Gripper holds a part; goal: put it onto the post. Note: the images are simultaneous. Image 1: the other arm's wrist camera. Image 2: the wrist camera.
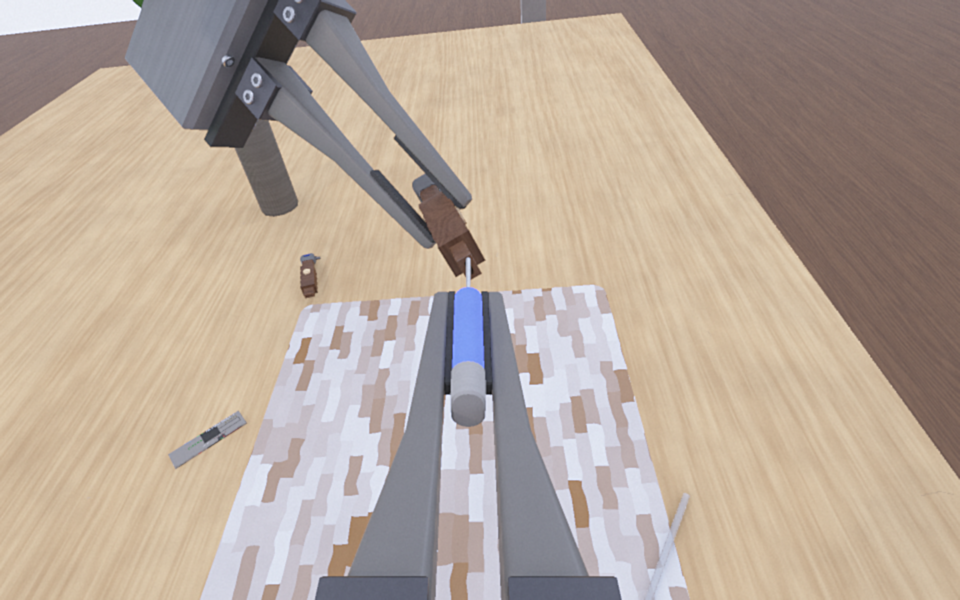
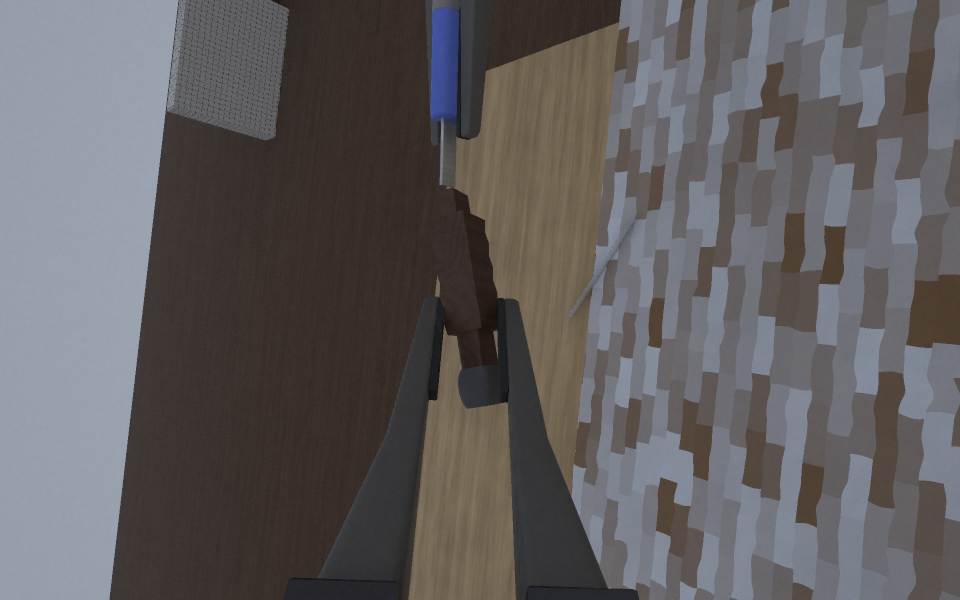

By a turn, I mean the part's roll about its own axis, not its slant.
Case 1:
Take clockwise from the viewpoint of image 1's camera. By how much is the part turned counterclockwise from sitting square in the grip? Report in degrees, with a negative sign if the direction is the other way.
-29
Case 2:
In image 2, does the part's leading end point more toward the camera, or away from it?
away
